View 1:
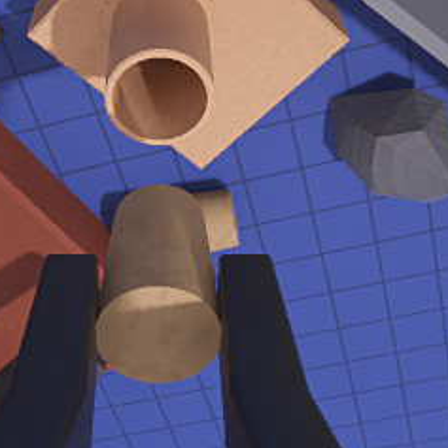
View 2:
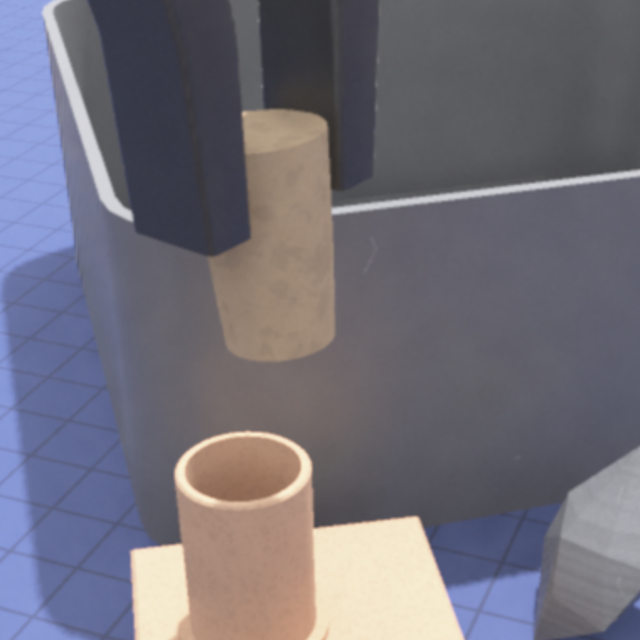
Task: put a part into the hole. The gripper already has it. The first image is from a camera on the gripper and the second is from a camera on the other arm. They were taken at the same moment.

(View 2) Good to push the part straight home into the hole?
No. Tilt the part's back end 3.5° right and 2.6° to the near side, pivoting on its leading end. Move the part 6.2 mm left and 5.8 mm to the far side. Then guide it straight in.
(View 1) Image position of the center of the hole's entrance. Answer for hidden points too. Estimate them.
(159,100)
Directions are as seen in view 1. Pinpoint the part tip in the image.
(159,222)
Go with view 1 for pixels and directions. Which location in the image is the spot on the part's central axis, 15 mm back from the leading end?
(158,278)
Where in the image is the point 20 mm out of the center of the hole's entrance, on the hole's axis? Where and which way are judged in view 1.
(159,163)
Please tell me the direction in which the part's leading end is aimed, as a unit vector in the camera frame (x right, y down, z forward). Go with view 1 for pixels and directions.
[0.01, -0.53, 0.85]
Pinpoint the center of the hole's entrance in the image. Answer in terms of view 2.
(243,467)
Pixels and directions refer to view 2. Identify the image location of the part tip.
(280,336)
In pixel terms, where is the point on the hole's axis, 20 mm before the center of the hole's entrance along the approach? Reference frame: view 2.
(234,346)
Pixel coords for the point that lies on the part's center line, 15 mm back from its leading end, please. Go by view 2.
(267,229)
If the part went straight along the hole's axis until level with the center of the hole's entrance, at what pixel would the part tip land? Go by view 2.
(287,487)
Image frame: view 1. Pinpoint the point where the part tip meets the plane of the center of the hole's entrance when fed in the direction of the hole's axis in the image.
(159,140)
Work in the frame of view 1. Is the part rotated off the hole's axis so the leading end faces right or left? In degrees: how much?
0.4° right
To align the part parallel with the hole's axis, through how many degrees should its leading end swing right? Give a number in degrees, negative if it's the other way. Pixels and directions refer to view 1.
-0.4
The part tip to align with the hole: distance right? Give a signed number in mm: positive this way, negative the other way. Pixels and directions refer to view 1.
0.1
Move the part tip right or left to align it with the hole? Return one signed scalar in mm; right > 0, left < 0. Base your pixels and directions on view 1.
0.1
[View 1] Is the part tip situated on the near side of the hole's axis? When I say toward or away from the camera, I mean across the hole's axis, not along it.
No
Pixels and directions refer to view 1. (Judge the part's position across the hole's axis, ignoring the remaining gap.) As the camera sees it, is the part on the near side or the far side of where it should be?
the far side
